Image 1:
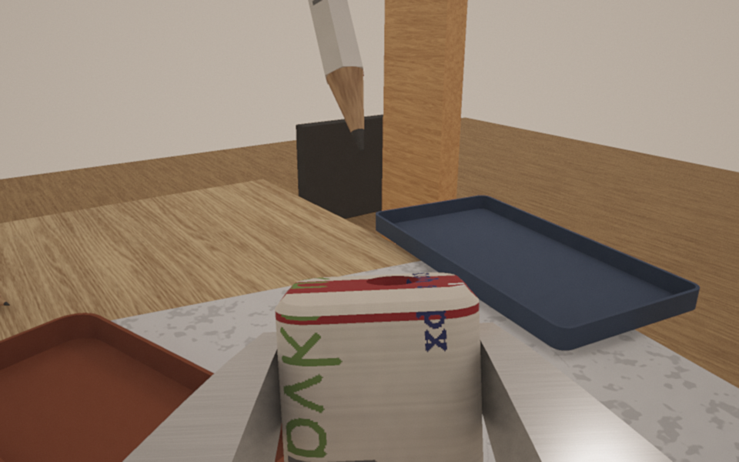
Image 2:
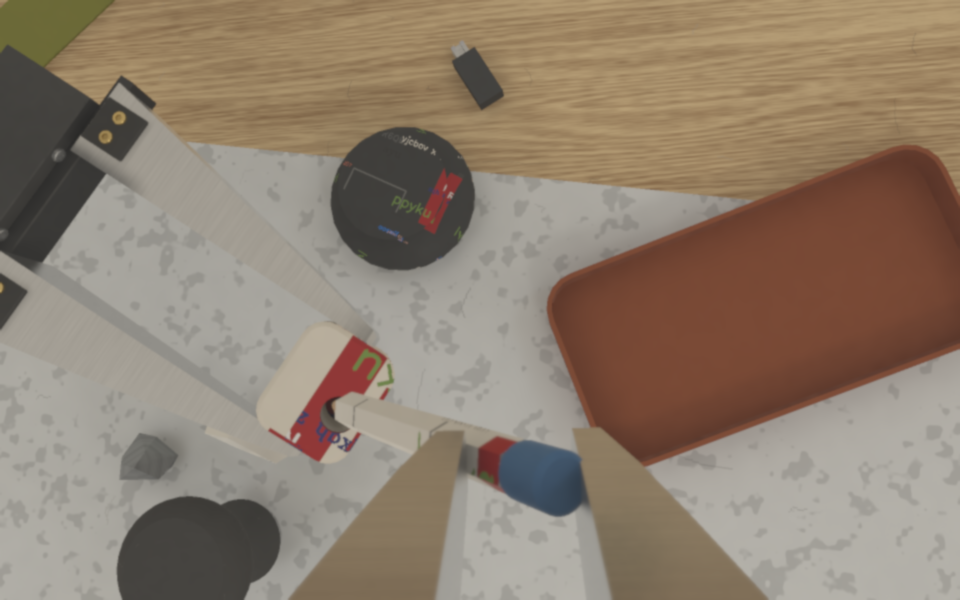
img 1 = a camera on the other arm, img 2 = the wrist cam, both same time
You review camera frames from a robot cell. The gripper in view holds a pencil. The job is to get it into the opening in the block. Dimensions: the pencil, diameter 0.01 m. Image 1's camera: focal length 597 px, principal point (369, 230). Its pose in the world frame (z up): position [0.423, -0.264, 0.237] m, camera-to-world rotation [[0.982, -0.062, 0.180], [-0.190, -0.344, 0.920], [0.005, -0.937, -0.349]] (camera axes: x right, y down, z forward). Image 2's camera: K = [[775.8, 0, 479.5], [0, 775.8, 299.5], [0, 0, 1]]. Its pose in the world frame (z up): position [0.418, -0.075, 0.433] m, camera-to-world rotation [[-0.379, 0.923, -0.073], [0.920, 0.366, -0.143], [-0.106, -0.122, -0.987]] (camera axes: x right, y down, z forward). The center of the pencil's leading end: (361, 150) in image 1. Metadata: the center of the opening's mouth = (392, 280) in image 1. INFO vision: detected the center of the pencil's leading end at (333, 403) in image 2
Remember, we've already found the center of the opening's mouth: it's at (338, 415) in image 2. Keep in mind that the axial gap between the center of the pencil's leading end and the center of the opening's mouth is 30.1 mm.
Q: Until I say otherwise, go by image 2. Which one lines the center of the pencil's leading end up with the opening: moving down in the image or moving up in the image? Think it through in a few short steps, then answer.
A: Leading end at (333, 403), opening at (338, 415)
Gap along the axis ≈ 30.1 mm
Pushed straight in, it lands at (337, 393)
Its miss has a component of 21.1 px up in the image
Scale that way ≈ 3.0 px/mm
Offset = 21.1 / 3.0 = 7.0 mm
Answer: Down
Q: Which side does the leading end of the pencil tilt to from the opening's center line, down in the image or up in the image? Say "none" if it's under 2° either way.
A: none
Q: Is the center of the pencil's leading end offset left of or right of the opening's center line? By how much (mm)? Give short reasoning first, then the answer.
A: Leading end at (333, 403), opening at (338, 415)
Gap along the axis ≈ 30.1 mm
Pushed straight in, it lands at (337, 393)
Its miss has a component of 1.1 px left
Scale that way ≈ 3.04 px/mm
Offset = 1.1 / 3.04 = 0.4 mm
Answer: 0.4 mm left
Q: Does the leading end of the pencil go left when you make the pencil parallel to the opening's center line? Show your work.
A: Leading end at (333, 403)
50 mm back along its center line: (390, 423)
If it were straight, that would be at (322, 427)
The difference has a component of 67.4 px right
At about 4.32 px/mm, that's 67.4 / 4.32 = 15.6 mm
Its tail end leans asin(15.6 / 50) = 18° that way, so its leading end points left
Answer: No
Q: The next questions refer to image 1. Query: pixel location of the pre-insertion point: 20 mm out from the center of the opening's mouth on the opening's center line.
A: (389, 194)
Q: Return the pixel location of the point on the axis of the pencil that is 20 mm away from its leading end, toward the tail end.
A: (342, 66)
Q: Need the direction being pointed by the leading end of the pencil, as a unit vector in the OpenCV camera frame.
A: [0.22, 0.96, -0.17]
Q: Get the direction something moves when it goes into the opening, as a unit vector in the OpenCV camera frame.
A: [0.05, 0.99, 0.10]
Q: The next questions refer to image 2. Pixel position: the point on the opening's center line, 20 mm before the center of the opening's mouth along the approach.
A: (335, 423)
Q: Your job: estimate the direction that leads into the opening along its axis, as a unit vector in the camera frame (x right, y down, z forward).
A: [-0.14, 0.02, 0.99]
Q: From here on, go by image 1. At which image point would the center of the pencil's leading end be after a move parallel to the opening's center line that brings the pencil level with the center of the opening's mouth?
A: (368, 284)
